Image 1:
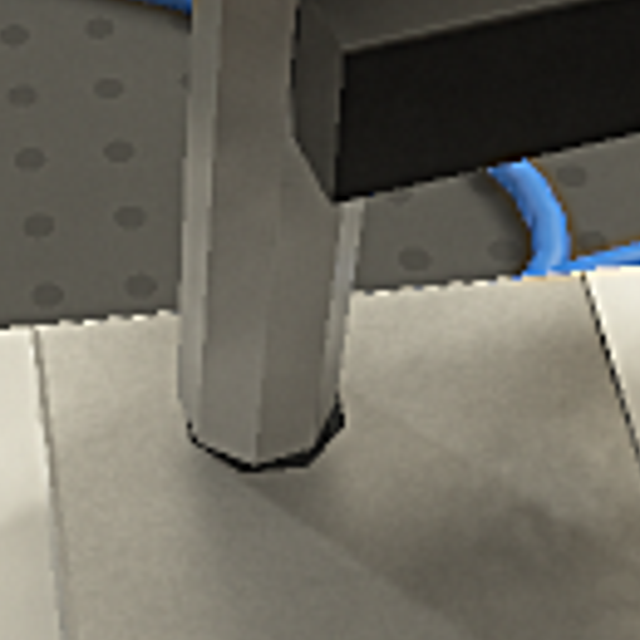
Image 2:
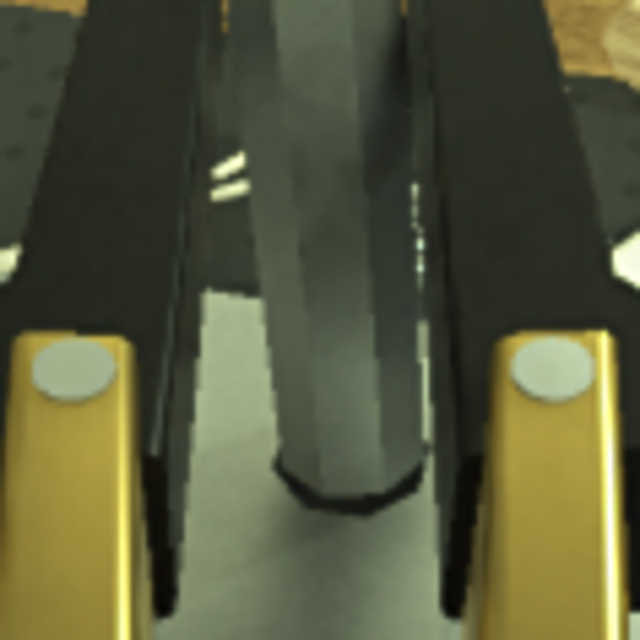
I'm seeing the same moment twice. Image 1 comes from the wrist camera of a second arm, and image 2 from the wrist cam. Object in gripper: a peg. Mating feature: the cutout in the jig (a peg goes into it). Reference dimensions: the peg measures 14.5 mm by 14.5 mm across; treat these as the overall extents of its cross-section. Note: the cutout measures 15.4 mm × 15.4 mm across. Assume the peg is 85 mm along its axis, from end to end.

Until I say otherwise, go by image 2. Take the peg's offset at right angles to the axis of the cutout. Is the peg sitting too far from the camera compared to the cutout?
Yes
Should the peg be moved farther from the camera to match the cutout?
No
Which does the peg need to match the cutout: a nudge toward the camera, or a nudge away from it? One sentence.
It needs a nudge toward the camera.
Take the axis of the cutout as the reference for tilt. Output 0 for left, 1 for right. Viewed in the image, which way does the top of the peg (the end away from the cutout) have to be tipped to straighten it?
1
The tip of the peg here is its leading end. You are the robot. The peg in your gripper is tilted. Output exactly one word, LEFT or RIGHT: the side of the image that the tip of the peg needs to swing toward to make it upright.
LEFT
